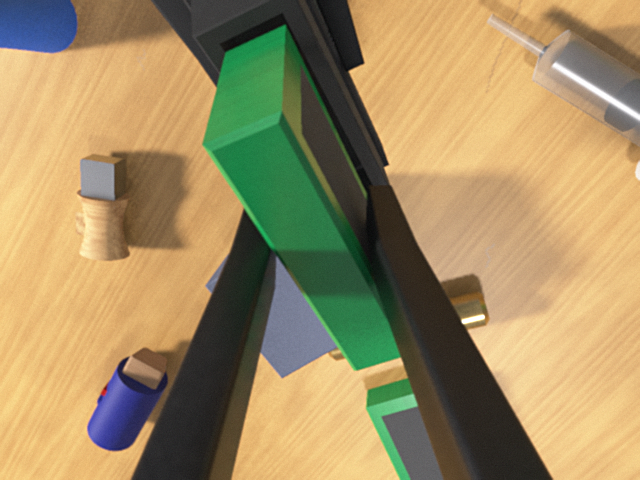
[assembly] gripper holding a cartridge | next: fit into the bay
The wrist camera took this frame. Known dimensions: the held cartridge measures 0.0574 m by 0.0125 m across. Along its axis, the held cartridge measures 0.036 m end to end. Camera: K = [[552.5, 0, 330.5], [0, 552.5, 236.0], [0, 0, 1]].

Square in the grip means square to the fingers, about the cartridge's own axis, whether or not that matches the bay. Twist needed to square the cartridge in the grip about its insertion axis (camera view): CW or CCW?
CW

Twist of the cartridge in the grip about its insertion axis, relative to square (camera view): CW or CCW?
CCW

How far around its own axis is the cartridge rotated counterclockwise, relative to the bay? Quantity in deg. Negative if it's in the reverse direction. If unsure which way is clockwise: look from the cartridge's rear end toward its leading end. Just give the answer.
0

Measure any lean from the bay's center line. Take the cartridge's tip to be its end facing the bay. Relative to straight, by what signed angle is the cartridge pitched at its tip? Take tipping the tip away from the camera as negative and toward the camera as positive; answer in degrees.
-13°

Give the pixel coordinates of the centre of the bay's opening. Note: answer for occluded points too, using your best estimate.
(312, 133)

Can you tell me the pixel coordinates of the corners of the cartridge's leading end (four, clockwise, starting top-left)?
(233, 53), (283, 30), (383, 237), (344, 251)

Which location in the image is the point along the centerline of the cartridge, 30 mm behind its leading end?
(323, 246)

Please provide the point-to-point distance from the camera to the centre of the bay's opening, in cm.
12.7 cm

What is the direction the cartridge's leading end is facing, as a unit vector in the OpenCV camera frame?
[-0.05, -0.63, 0.77]

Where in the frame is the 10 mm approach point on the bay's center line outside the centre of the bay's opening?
(319, 163)

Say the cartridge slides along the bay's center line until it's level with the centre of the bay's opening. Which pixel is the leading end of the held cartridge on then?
(312, 132)

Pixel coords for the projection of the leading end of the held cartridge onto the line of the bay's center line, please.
(318, 157)
